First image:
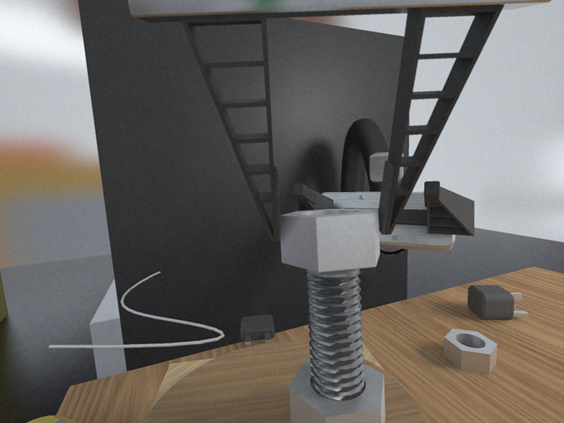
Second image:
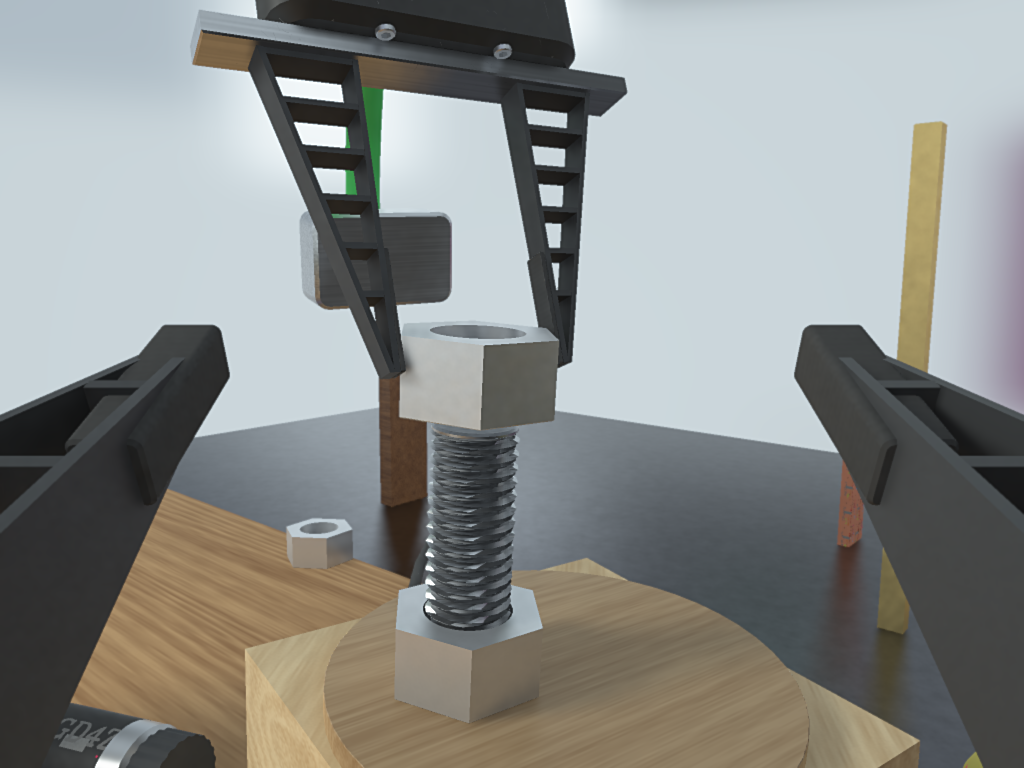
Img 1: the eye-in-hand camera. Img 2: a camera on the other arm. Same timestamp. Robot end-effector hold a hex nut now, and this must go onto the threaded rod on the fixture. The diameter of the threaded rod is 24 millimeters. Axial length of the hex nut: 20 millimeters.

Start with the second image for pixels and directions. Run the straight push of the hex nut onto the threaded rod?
Yes. It's lined up and straight, so guide it straight on.
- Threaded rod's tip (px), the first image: (332, 266)
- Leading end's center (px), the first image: (332, 258)
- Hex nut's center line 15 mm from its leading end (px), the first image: (330, 224)
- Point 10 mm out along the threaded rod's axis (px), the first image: (331, 244)
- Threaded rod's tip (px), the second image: (475, 422)
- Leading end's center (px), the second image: (475, 409)
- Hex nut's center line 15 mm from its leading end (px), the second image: (477, 352)
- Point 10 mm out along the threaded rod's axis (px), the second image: (476, 385)
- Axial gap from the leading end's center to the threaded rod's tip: 3.6 mm
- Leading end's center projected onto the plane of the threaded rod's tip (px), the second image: (474, 422)
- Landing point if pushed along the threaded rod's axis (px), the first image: (332, 266)
